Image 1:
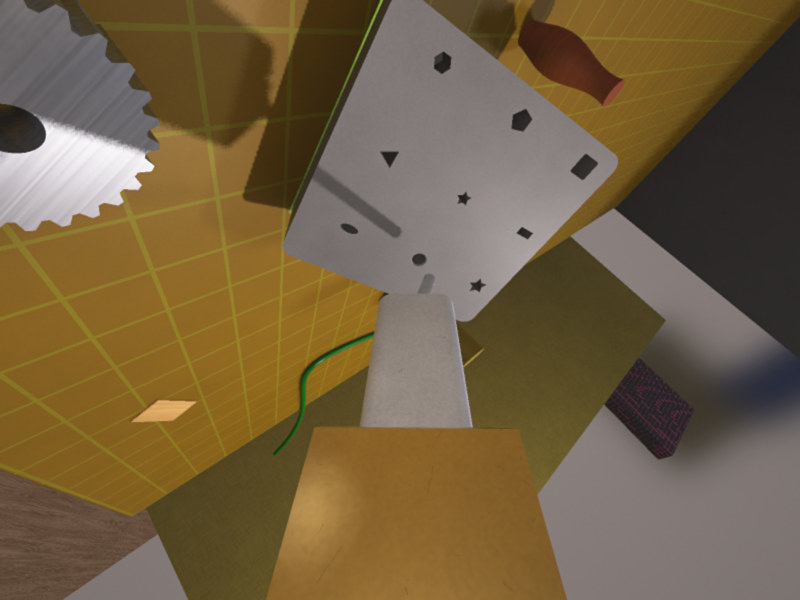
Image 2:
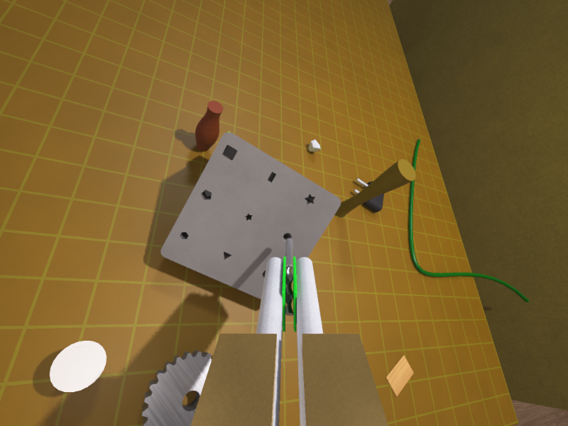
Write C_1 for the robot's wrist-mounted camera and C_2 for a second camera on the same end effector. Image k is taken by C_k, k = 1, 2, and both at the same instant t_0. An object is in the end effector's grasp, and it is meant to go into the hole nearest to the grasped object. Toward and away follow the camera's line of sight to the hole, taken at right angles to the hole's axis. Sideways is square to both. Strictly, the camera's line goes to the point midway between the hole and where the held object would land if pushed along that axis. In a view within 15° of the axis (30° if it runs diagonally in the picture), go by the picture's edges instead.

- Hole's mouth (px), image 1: (418, 259)
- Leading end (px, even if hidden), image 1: (429, 278)
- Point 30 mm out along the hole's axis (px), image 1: (428, 307)
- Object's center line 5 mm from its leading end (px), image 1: (427, 284)
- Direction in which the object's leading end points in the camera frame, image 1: [0.24, -0.52, 0.82]
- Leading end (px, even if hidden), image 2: (289, 240)
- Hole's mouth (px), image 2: (287, 237)
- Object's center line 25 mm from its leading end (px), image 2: (289, 266)
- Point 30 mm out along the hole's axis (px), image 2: (294, 253)
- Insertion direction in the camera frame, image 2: [-0.17, -0.23, 0.96]
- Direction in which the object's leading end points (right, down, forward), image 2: [0.00, -0.55, 0.84]
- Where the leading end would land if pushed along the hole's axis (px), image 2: (286, 233)
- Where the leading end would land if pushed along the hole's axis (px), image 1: (425, 258)
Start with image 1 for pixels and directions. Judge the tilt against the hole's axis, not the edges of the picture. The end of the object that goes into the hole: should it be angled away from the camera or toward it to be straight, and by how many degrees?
Toward the camera, 13°
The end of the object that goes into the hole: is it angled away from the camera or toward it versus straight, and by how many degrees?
Away from the camera, 13°
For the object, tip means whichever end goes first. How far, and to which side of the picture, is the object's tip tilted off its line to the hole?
17° to the right
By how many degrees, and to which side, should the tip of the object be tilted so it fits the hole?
17° to the left
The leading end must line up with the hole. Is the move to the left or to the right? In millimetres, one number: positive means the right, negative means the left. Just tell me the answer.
-2.8
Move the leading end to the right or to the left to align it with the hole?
Left
